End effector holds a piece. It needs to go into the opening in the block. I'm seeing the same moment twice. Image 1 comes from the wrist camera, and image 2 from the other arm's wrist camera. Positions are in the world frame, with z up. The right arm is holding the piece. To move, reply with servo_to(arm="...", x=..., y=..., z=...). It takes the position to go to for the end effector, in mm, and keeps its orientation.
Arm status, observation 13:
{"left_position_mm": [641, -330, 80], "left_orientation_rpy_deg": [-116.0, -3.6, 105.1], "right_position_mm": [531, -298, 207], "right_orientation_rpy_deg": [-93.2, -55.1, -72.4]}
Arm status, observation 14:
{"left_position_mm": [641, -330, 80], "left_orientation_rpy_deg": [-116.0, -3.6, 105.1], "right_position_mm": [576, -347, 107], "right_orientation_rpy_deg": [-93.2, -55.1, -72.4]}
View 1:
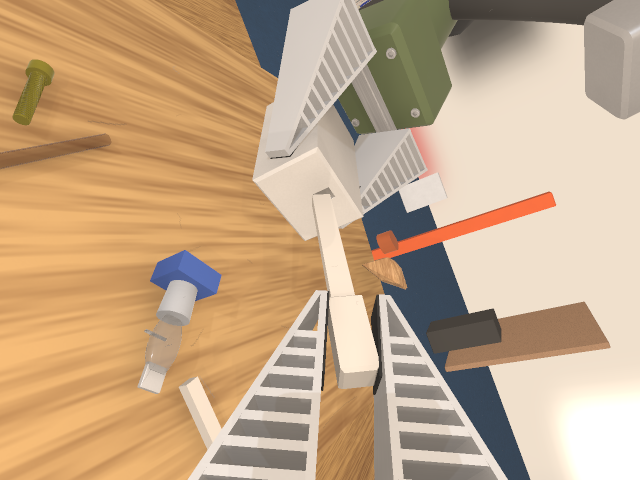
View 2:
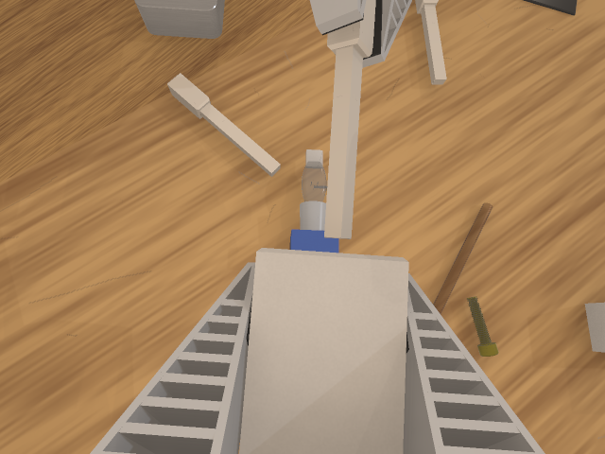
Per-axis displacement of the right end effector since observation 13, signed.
[45, -49, -100]
